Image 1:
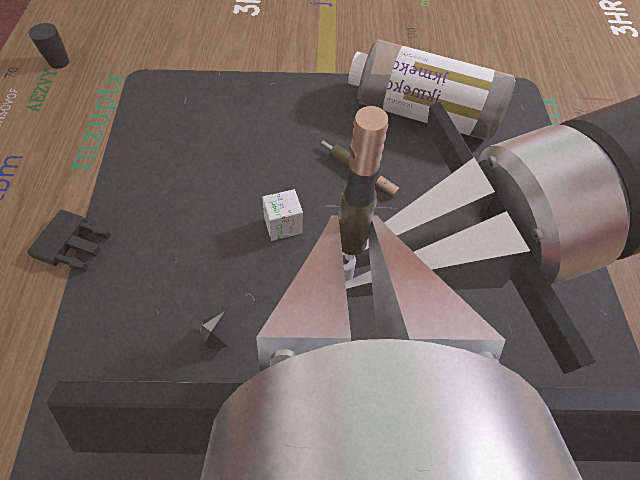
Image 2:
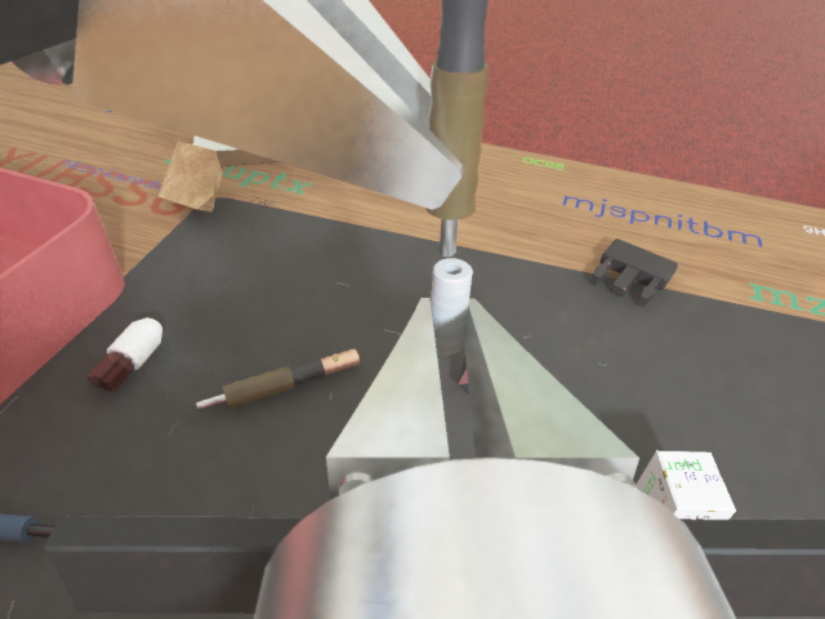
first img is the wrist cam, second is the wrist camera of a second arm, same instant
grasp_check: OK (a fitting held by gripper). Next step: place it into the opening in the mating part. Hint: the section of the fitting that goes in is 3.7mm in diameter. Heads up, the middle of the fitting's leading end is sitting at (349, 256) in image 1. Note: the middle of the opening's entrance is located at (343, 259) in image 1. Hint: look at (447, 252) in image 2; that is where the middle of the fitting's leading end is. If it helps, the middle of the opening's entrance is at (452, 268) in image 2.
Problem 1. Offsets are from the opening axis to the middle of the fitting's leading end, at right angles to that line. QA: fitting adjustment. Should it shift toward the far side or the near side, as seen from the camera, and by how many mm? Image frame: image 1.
Far side, 1.0 mm

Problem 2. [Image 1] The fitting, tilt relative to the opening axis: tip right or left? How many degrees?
Left, 1 degree

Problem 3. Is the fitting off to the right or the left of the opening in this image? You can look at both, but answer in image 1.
The right

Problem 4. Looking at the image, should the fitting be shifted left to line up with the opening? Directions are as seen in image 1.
Yes

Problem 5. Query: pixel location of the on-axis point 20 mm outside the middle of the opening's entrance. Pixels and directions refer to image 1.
(346, 234)

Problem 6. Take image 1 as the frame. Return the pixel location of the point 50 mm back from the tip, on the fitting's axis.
(362, 176)

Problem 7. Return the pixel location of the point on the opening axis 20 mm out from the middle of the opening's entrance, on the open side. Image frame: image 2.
(459, 193)

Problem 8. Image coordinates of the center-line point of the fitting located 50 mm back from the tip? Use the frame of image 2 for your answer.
(463, 11)

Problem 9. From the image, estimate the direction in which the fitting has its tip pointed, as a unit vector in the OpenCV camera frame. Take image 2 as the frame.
[-0.01, 0.76, 0.65]

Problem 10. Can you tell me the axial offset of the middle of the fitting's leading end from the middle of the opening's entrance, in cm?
0.56 cm

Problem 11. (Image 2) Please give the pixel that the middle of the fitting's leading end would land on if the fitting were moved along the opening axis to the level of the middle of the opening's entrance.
(445, 272)

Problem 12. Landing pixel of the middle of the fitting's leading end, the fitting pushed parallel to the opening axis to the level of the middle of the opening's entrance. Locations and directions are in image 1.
(348, 262)

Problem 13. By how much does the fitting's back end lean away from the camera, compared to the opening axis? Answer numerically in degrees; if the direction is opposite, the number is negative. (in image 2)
0
